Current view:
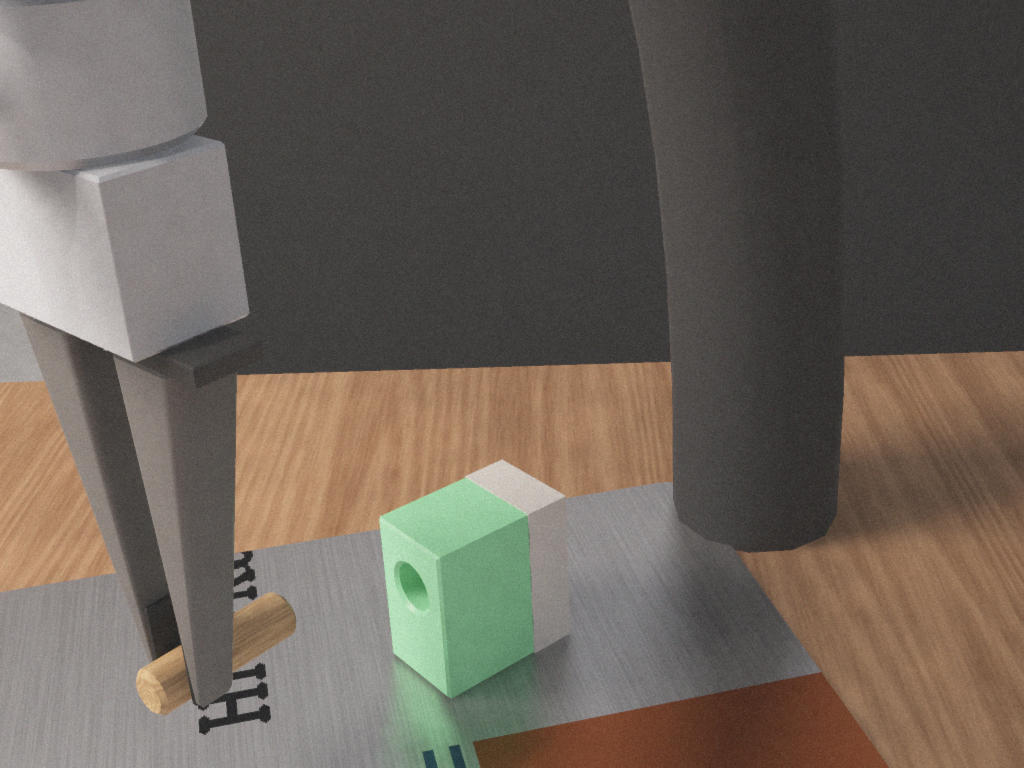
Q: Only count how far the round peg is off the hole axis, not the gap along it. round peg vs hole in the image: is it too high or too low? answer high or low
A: high

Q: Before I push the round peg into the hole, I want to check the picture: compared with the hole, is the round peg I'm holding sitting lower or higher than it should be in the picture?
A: higher

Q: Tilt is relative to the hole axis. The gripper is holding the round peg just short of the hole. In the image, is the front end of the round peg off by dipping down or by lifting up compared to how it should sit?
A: up

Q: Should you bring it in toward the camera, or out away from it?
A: In toward the camera

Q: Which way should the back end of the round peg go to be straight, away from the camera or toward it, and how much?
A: Away from the camera, 7 degrees.

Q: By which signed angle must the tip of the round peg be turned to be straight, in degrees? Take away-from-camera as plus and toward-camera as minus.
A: -7°

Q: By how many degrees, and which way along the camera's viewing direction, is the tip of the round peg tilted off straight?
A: 7° away from the camera
